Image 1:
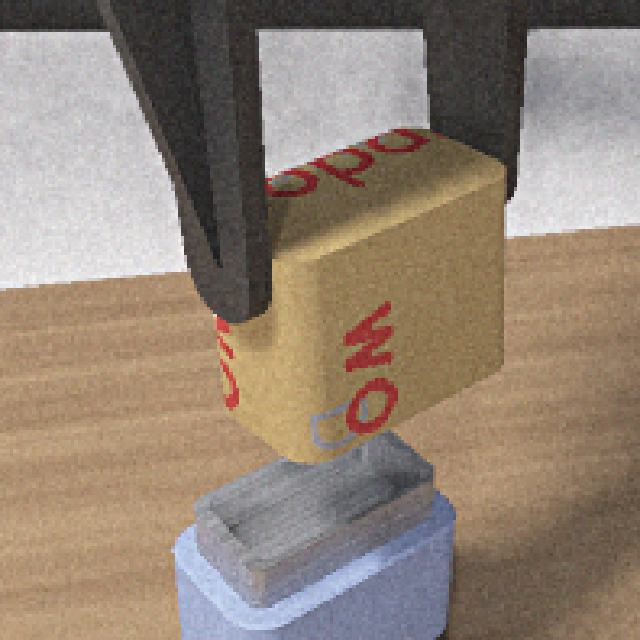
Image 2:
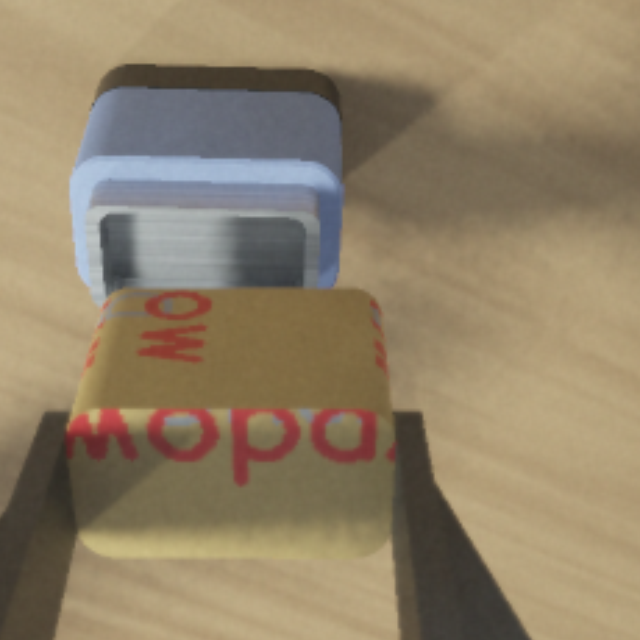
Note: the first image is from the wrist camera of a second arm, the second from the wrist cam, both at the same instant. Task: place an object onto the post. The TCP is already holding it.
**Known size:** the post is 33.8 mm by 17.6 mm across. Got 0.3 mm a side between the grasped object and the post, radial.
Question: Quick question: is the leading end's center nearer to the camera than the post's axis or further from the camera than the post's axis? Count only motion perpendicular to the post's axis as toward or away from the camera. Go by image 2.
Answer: Further
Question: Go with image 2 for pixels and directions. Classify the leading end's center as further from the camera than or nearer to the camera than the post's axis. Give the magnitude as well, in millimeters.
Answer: 2.6 mm further
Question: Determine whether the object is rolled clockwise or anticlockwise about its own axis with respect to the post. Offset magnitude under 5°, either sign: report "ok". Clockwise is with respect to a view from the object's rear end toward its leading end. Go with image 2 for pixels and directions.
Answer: ok
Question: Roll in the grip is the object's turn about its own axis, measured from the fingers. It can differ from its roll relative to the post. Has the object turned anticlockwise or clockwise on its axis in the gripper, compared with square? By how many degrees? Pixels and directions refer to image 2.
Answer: 0.0°
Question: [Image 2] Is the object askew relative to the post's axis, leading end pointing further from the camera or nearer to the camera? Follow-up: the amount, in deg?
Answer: 5.7° further
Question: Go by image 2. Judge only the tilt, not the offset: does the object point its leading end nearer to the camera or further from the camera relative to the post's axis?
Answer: Further
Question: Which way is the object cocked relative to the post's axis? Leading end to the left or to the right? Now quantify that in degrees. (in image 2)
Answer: 0.4° right
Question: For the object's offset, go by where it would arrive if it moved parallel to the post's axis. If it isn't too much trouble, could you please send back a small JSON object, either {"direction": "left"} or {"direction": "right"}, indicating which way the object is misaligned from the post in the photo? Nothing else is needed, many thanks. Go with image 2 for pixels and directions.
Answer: {"direction": "right"}
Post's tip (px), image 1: (316, 488)
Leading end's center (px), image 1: (367, 383)
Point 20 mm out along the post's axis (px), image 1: (315, 383)
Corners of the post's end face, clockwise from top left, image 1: (186, 503), (370, 413), (442, 474), (254, 575)
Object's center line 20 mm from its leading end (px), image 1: (360, 258)
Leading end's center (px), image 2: (242, 357)
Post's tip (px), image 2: (203, 262)
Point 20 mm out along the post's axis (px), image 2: (193, 340)
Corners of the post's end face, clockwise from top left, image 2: (83, 205), (321, 212), (316, 316), (92, 309)
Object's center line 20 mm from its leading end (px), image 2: (235, 438)
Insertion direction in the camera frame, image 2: [0.02, -0.66, 0.75]
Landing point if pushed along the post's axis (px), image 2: (247, 282)
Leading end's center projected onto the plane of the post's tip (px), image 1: (365, 482)
